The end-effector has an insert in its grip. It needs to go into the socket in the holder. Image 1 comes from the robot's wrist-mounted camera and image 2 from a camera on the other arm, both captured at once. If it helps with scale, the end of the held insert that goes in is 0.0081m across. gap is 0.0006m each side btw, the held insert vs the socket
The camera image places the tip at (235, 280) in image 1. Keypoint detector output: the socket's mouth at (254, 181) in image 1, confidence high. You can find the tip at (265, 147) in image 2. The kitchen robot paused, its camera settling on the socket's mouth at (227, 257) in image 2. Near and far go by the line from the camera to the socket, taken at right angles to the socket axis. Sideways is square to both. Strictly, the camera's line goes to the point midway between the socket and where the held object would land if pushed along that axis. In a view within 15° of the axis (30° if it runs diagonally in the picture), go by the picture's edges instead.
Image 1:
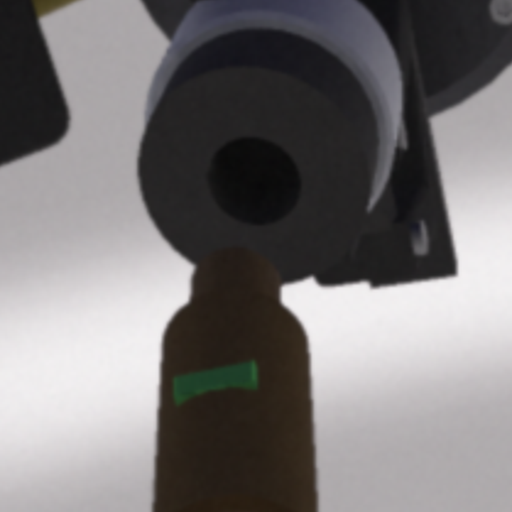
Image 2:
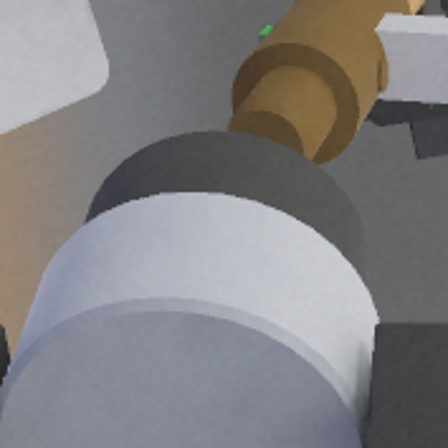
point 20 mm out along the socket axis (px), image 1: (224, 272)
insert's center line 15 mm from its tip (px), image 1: (236, 384)
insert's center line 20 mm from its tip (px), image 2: (320, 70)
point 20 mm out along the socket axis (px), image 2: (253, 138)
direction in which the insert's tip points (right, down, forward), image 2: [-0.18, 0.49, -0.85]
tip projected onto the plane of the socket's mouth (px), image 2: (240, 265)
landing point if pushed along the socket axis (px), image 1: (264, 190)

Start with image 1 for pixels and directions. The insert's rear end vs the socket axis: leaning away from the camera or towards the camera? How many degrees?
5.3 degrees away

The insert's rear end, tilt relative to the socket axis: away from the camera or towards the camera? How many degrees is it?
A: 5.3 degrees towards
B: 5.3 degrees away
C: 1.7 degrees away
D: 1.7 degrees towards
B

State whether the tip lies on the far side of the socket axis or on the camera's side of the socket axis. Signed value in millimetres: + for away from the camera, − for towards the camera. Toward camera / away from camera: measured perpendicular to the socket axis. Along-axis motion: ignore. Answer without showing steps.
1

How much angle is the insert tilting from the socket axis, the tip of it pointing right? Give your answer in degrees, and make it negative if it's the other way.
-10.0

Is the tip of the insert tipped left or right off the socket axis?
left

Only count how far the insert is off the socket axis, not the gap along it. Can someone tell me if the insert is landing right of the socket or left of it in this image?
It's landing right of it.
